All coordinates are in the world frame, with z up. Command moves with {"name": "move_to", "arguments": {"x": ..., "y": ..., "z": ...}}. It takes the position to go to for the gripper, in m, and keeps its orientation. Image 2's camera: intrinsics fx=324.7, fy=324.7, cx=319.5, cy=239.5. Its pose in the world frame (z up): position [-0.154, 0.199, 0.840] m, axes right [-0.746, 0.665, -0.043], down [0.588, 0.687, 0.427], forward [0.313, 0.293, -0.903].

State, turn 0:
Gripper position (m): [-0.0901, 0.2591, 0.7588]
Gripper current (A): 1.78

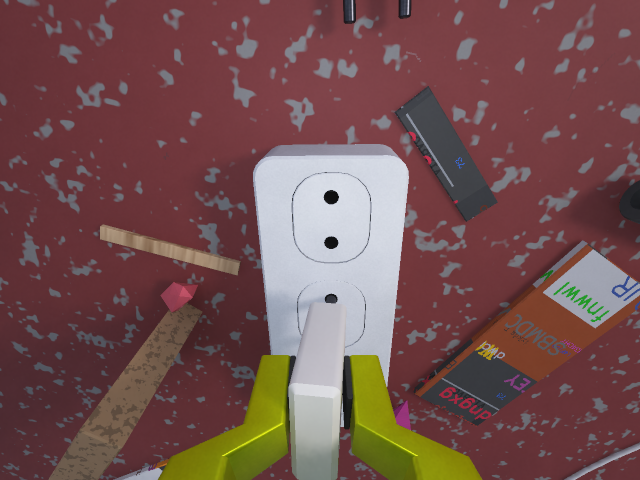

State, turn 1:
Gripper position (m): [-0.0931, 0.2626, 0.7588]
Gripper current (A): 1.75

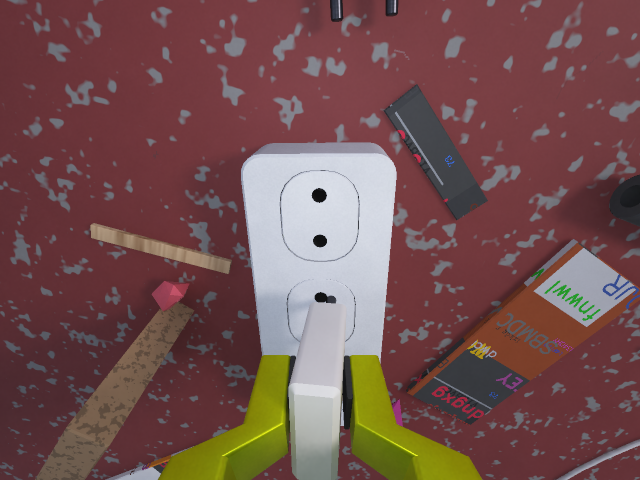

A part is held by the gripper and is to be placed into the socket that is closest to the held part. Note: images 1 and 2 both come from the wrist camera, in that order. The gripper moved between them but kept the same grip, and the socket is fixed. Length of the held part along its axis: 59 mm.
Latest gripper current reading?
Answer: 1.75 A
